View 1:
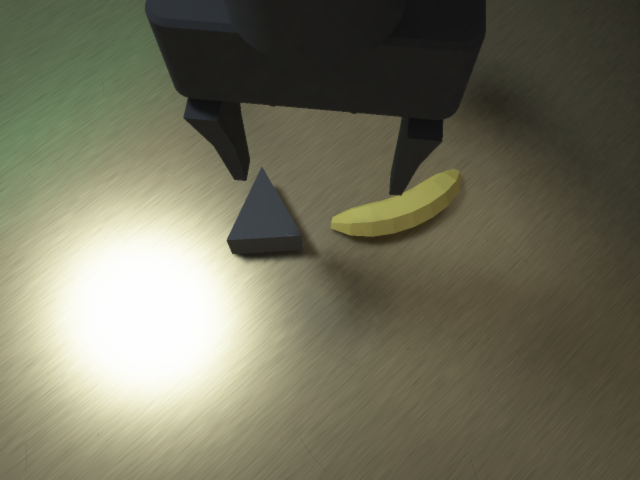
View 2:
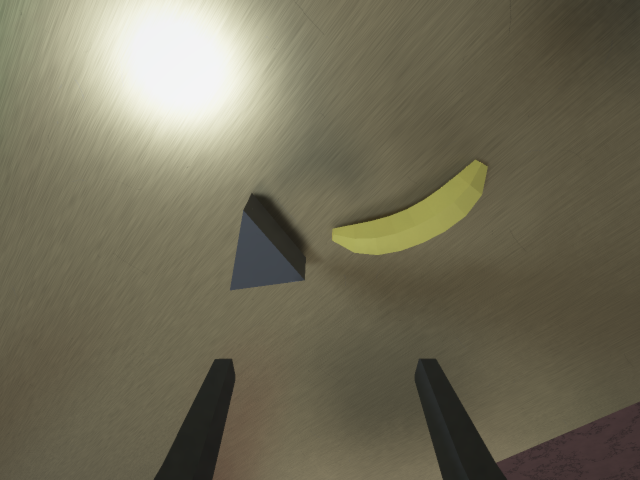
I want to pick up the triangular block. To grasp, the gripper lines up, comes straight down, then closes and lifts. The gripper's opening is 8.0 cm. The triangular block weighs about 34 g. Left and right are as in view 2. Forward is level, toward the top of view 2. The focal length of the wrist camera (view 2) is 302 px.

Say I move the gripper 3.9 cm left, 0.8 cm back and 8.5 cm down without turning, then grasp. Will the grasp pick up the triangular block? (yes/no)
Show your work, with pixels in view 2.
Open fingertips: [207, 267] and [323, 268]
Their height above the table: 1.2 cm
Way in: clear.
The fingers overlap it by 1.5 cm from their tips.
Width at the pads: 4.9 cm
Once gripped, the pads press on it head-on.
Weight: about 34 g
Center of mass: [263, 251], 1.5 cm horizontally from the middle of where it's gripped
The pads can hold that.
Answer: yes

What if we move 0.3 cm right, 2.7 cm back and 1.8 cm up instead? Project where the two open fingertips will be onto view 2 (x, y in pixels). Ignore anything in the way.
[239, 444] and [424, 442]

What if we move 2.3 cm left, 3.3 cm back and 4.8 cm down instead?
[222, 335] and [350, 335]

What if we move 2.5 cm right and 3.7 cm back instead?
[294, 415] and [453, 414]

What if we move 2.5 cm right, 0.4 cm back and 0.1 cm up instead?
[292, 373] and [472, 373]

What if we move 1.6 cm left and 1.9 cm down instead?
[210, 333] and [373, 334]

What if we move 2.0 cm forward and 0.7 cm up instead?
[222, 348] and [430, 348]

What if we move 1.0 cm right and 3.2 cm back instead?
[264, 410] and [426, 409]
